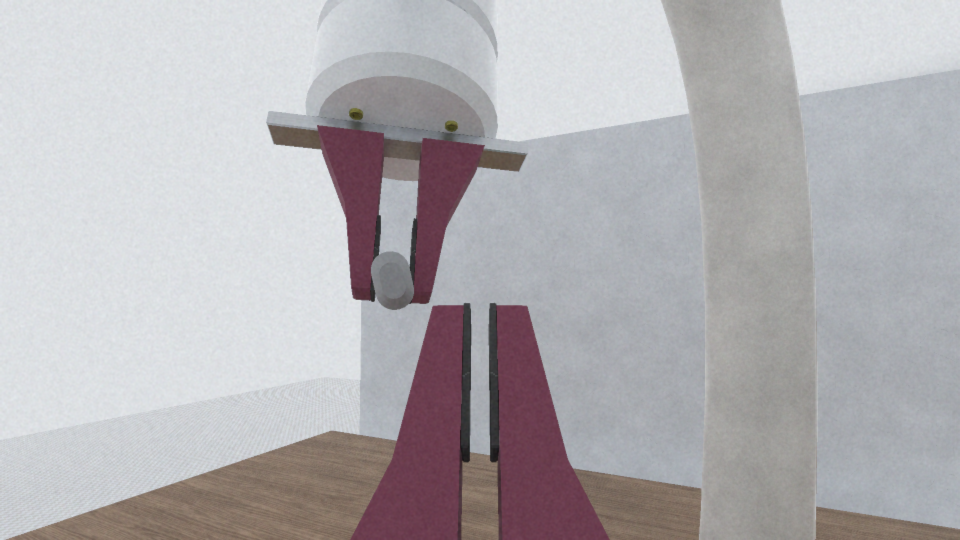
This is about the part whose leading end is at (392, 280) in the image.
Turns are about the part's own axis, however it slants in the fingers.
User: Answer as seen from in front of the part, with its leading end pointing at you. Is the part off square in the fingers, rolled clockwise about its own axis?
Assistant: No

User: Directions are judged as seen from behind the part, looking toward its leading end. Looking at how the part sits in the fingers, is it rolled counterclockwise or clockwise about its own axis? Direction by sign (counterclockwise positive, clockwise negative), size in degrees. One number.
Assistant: -16
